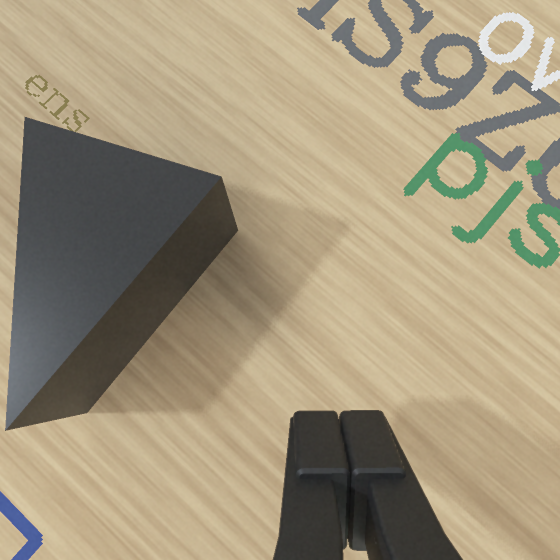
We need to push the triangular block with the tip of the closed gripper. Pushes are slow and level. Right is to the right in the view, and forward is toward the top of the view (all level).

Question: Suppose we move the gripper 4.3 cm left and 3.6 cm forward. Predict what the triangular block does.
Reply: It slides along with almost no turn.

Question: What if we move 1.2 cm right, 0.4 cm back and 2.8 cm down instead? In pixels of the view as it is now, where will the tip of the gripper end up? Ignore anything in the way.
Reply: (376, 447)

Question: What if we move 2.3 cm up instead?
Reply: (356, 471)

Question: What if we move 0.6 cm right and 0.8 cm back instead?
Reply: (373, 491)

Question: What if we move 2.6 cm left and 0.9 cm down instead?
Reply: (204, 438)
